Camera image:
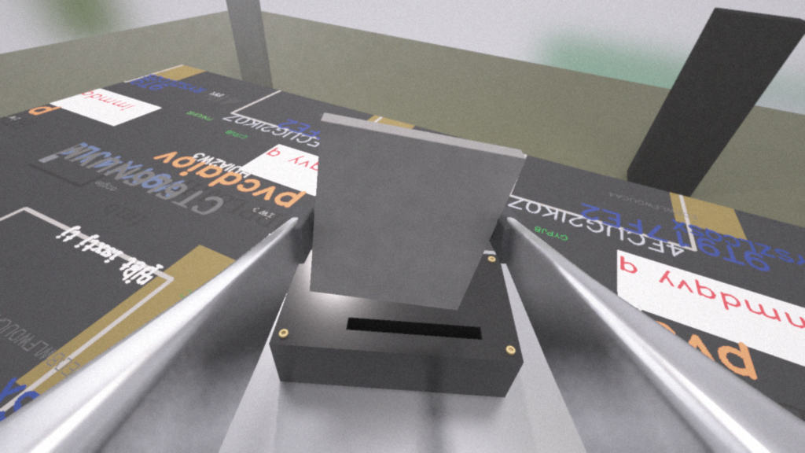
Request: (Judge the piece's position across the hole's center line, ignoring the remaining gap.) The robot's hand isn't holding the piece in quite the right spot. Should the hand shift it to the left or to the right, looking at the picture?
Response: It should shift it to the right.
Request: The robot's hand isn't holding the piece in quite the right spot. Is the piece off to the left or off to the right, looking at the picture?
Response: It's off to the left.
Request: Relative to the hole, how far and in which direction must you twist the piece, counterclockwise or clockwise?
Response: Twist it 2° clockwise.
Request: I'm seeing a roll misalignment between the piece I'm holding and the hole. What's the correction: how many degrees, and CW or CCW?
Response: 2° CW
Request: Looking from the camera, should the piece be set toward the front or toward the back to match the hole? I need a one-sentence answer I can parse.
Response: It should be set toward the back.
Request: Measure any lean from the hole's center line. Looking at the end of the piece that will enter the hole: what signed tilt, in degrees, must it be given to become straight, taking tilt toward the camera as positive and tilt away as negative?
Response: -2°
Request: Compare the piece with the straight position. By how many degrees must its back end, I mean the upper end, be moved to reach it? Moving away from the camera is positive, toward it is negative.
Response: -2°
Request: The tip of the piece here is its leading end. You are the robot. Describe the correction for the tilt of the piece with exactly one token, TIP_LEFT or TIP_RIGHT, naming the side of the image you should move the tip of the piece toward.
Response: TIP_RIGHT
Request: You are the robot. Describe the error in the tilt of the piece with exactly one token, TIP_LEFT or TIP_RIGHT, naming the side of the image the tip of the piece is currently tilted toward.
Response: TIP_LEFT
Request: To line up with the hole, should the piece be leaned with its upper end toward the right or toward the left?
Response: Its upper end should be leaned toward the left.
